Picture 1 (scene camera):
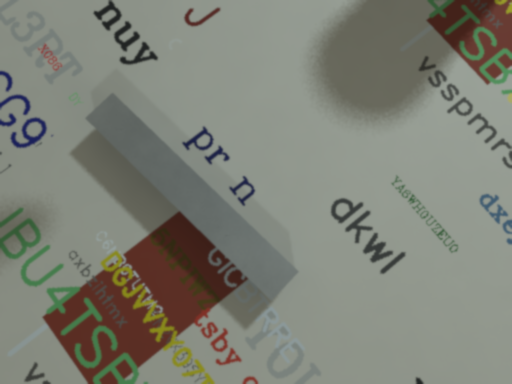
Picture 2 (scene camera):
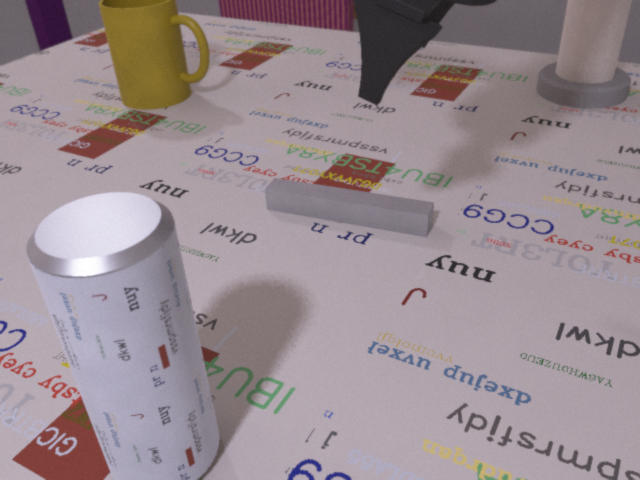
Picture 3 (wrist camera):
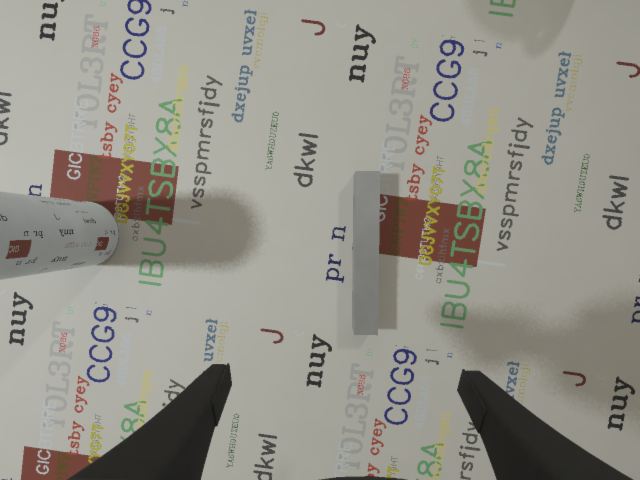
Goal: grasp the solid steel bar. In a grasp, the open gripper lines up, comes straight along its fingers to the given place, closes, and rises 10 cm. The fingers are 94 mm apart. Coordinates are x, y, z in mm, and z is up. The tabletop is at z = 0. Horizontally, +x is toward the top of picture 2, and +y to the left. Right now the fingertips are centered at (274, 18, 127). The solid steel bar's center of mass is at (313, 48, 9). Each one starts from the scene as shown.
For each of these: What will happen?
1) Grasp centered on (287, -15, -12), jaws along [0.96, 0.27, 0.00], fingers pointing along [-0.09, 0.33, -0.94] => A finger hits the table on the way in.
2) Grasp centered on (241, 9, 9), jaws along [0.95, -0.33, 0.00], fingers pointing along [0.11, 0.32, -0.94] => A finger hits the solid steel bar on the way in.
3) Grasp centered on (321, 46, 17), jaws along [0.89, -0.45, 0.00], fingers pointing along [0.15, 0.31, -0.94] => It's held firmly, and lifts cleanly.
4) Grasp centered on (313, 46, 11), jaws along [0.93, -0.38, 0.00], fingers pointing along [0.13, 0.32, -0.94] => It's held firmly, and lifts cleanly.
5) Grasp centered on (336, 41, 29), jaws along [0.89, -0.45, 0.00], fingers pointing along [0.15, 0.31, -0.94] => The fingers miss it, and close on air.
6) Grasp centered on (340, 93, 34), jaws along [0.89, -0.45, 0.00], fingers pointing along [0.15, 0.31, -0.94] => The fingers miss it, and close on air.
